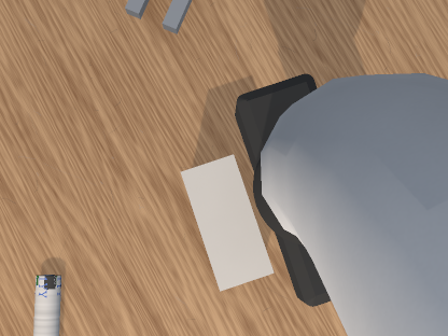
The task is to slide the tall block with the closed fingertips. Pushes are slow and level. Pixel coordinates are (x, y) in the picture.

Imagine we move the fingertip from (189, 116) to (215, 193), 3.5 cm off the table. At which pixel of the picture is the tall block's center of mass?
(225, 224)

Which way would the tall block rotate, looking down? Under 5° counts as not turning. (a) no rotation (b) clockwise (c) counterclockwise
a
